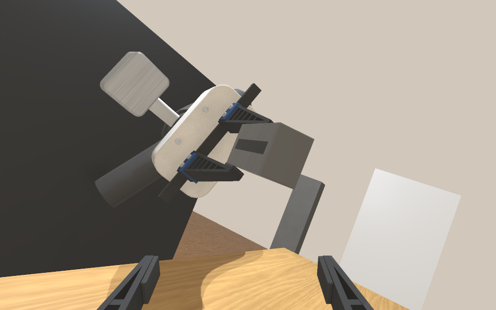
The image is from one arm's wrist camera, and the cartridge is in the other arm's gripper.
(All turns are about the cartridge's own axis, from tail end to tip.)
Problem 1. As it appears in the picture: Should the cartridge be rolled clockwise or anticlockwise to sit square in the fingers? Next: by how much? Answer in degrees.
Clockwise, 17 degrees

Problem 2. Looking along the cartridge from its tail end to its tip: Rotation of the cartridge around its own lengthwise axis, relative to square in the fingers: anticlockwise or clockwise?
Clockwise

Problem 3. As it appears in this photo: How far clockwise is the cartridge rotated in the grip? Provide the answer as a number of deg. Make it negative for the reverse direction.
-17

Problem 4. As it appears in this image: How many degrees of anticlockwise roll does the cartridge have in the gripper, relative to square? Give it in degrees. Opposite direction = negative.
17
